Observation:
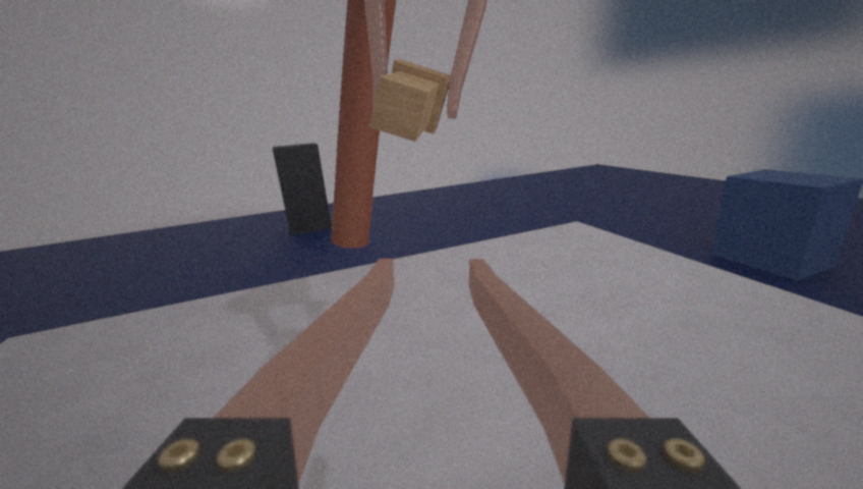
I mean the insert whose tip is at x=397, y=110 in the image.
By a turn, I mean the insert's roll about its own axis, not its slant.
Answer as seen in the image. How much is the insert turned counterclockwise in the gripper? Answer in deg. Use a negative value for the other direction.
-14

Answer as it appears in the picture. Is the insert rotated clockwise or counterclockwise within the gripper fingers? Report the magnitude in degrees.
clockwise, 14°

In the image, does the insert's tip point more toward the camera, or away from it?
toward

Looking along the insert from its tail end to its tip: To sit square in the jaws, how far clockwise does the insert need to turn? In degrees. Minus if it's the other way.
14
